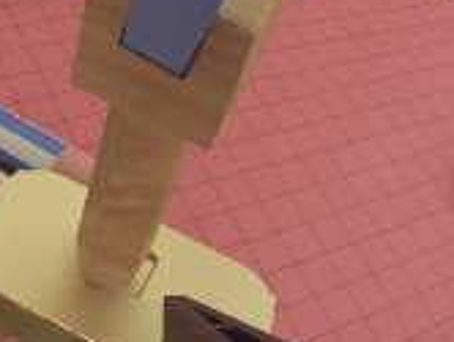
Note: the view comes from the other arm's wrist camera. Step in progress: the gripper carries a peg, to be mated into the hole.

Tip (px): (109, 258)
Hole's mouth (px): (117, 262)
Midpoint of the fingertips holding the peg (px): (192, 4)
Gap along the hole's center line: 1 mm
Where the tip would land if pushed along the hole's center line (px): (109, 259)

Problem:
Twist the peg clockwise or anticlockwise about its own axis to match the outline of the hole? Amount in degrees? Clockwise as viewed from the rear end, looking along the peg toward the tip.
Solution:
Anticlockwise, 1°

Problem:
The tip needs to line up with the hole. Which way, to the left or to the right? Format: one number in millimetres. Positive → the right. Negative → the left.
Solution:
3

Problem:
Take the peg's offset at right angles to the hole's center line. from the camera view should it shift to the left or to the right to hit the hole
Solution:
to the right

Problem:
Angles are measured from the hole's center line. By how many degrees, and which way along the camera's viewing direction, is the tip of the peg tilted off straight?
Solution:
4° toward the camera

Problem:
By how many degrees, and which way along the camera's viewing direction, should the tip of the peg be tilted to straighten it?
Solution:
4° away from the camera
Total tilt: 4°
